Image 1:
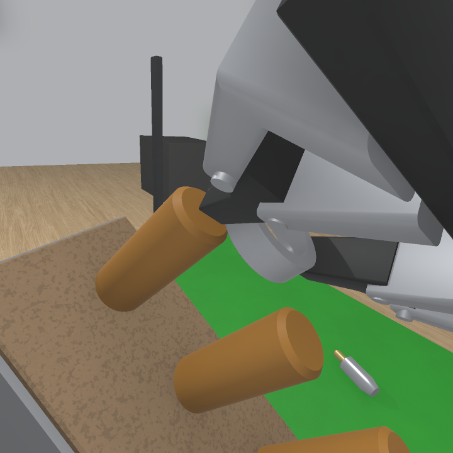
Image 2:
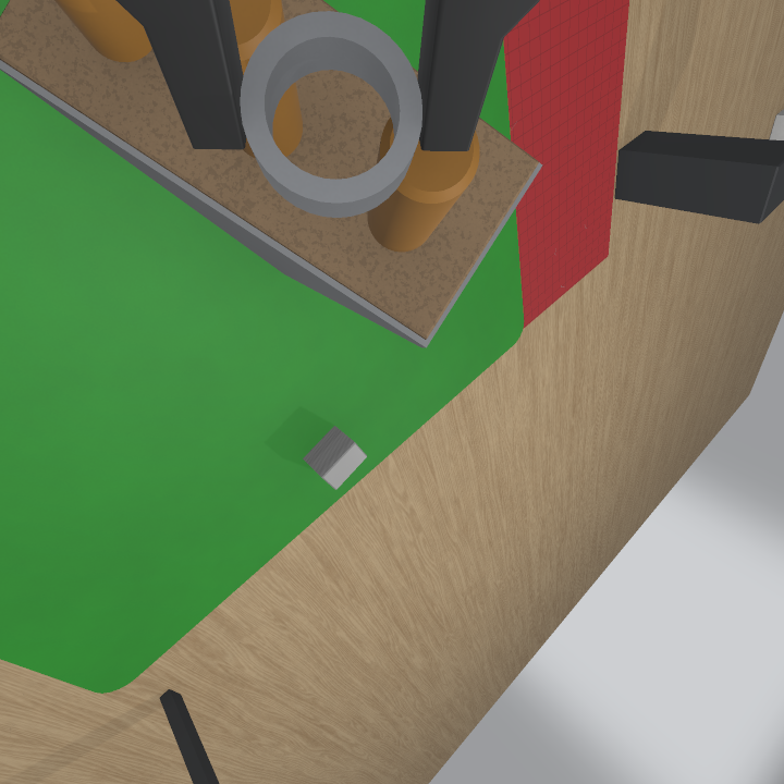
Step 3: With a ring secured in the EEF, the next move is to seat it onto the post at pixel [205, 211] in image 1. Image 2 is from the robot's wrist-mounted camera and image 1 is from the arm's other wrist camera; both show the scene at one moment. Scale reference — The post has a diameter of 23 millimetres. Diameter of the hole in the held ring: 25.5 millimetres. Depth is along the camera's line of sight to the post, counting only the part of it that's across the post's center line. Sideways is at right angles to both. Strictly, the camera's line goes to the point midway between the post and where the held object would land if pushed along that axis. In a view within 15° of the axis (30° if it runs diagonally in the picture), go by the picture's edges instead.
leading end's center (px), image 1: (259, 238)
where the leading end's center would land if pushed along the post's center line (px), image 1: (252, 243)
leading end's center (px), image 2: (334, 134)
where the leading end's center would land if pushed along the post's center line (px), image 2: (334, 141)
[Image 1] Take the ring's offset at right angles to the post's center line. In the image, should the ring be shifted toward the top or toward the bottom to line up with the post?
Toward the top
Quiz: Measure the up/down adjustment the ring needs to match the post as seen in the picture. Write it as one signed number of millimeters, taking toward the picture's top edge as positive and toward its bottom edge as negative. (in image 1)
+19 mm
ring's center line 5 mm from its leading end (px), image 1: (270, 231)
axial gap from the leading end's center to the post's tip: 4 mm
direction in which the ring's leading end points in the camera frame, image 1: [-0.67, 0.53, 0.52]
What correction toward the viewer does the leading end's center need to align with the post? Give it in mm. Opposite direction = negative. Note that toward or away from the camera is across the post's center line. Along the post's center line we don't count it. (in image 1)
11
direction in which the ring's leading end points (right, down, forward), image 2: [-0.10, -0.10, 0.99]
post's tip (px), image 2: (431, 147)
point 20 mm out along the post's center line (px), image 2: (452, 101)
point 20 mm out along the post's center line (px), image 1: (249, 171)
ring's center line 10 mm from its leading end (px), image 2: (333, 110)
